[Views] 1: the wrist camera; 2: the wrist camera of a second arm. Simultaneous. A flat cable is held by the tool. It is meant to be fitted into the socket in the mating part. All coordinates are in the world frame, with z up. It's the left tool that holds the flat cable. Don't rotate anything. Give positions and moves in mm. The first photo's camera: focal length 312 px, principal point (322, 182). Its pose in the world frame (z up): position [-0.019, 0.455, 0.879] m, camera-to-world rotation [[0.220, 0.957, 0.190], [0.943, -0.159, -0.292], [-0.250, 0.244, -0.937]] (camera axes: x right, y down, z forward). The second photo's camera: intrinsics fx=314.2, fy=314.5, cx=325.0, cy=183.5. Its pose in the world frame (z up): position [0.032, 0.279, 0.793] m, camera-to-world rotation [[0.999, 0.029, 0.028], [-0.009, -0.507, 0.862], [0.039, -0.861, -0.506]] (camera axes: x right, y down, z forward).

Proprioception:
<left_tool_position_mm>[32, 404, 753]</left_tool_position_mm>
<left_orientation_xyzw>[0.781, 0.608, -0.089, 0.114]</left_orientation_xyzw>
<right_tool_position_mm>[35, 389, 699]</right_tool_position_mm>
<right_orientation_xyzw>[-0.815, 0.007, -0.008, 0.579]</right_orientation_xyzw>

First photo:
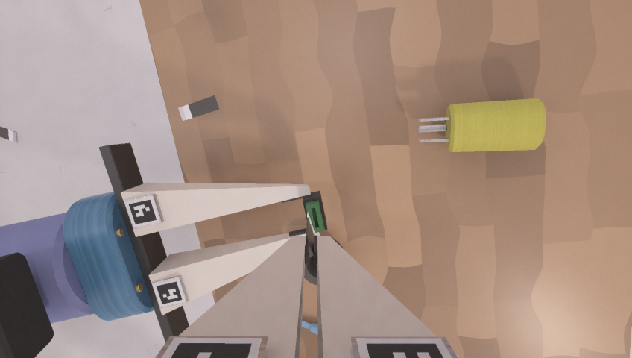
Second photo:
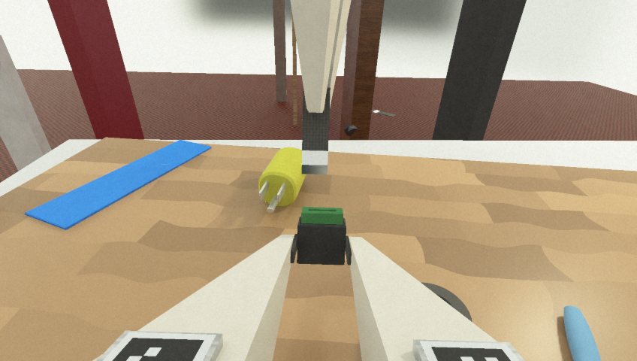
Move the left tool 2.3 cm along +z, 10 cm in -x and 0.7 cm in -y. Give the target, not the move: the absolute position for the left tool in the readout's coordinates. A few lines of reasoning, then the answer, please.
Now at [32, 404, 753]
Move by [-100, -7, 23]
x: 32 - 100 = -68
y: 404 - 7 = 397
z: 753 + 23 = 776
Final answer: [-68, 397, 776]
